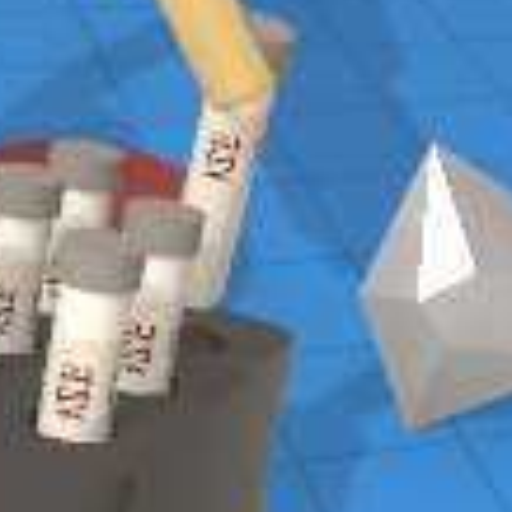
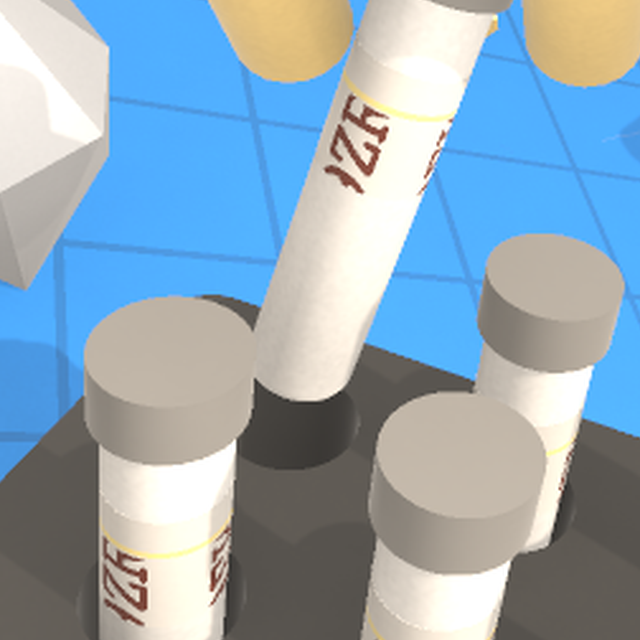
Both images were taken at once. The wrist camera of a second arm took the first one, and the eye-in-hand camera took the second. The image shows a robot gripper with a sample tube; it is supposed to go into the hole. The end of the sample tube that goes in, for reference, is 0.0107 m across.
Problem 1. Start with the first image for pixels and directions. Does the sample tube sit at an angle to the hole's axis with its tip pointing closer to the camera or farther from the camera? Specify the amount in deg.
farther, 11°

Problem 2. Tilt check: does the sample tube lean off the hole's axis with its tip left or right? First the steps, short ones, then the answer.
Tip at (191, 294)
50 mm back along its center line: (255, 33)
If it were straight, that would be at (241, 14)
The difference has a component of 16.3 px right
At about 6.1 px/mm, that's 16.3 / 6.1 = 2.7 mm
Its rear end leans asin(2.7 / 50) = 3° that way, so its tip points left
Final answer: left
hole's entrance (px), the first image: (189, 338)
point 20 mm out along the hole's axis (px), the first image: (209, 230)
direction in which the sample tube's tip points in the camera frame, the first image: [-0.25, 0.88, 0.41]
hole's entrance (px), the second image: (290, 419)
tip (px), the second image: (297, 368)
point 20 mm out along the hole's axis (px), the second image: (305, 268)
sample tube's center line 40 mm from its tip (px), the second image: (423, 28)
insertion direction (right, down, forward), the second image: [-0.18, 0.85, 0.49]
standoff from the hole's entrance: 8.2 mm
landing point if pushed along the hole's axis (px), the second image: (291, 427)
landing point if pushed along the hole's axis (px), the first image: (183, 337)
